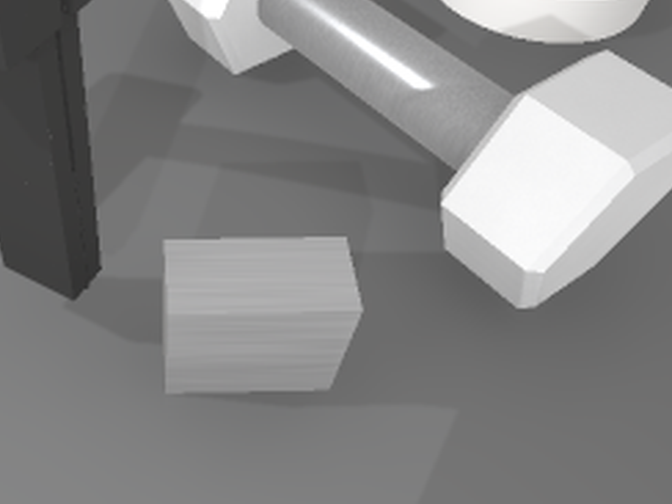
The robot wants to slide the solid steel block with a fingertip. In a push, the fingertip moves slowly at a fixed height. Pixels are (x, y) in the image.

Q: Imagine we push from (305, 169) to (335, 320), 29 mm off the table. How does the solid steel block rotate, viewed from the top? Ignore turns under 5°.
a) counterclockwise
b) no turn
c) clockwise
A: c
